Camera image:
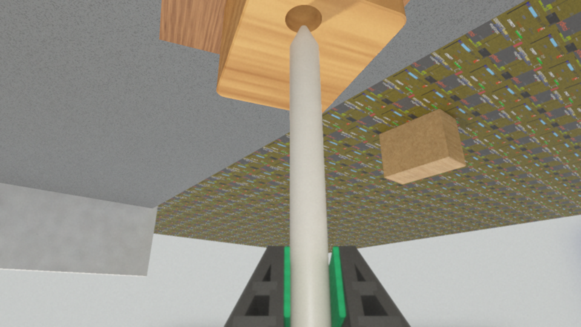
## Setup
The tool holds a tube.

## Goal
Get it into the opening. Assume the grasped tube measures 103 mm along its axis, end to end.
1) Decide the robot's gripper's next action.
It's lined up and straight, so slide it straight in.
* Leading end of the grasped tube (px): [303, 28]
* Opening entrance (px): [303, 19]
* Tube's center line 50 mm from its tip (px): [307, 170]
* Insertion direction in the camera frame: [0.00, -0.92, 0.40]
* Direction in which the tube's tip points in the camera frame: [0.00, -0.92, 0.40]
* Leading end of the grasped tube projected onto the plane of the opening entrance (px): [303, 21]
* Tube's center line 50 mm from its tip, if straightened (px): [307, 170]
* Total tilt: 0°
